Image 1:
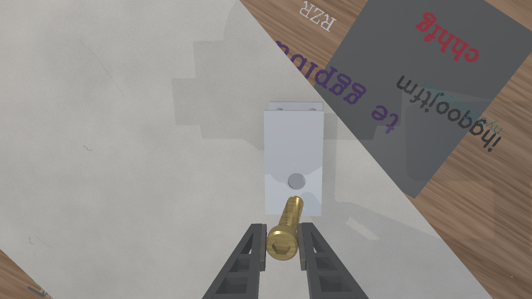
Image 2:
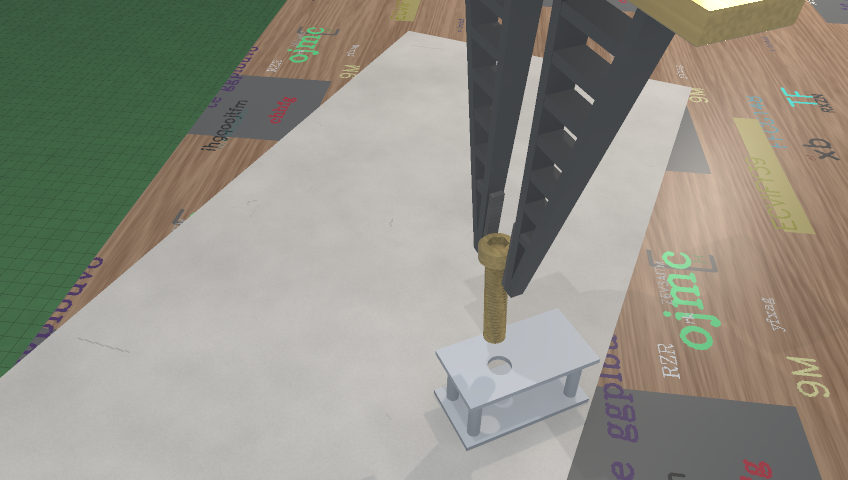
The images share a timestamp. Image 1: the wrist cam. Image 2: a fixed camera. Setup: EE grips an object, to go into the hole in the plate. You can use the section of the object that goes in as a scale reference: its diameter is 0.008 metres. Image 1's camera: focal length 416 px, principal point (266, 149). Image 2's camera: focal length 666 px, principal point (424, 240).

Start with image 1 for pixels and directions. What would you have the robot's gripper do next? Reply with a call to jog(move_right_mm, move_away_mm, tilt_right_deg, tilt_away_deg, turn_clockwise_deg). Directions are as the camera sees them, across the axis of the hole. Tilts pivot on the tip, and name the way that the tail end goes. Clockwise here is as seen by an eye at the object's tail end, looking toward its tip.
jog(-0.4, -4.0, 5, -1, 0)
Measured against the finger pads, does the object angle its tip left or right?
right
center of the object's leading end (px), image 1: (295, 203)
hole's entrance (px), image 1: (296, 181)
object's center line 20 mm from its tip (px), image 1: (289, 222)
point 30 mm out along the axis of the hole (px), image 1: (294, 206)
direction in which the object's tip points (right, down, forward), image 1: [0.20, -0.28, 0.94]
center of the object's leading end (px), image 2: (494, 336)
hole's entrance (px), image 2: (499, 365)
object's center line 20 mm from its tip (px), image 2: (496, 292)
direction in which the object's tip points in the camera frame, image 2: [0.03, 0.81, 0.58]
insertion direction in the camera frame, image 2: [-0.01, 0.76, 0.65]
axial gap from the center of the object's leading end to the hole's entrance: 17.9 mm
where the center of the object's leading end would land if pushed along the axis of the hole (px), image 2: (490, 369)
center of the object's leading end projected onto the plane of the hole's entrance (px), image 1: (296, 188)
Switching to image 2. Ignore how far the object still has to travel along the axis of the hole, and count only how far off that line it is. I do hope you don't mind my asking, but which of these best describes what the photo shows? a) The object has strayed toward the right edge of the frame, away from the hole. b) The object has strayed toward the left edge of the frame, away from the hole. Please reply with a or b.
b
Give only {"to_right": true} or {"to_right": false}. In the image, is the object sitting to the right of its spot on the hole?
{"to_right": false}
